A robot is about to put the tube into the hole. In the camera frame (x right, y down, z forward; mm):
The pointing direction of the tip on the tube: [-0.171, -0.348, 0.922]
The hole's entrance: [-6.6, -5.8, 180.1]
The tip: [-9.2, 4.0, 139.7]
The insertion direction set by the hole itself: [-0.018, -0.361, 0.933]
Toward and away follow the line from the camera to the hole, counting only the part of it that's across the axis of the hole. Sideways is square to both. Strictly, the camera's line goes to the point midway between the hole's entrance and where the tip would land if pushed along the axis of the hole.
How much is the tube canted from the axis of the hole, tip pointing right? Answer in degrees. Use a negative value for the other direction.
-9
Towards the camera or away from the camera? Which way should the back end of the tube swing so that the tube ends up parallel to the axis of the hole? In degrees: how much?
away, 1 degree
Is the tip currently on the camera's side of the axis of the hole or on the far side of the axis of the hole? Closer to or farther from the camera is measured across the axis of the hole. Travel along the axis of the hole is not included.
camera's side
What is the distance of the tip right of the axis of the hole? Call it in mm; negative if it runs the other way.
-3.8
